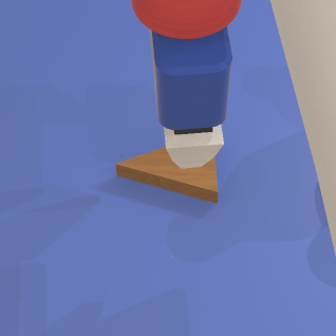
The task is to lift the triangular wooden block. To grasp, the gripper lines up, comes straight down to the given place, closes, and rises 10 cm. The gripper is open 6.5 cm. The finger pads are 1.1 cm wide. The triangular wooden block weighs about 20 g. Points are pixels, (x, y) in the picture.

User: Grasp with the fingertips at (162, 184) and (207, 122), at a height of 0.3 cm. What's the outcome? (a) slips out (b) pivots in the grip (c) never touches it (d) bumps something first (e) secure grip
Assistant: d
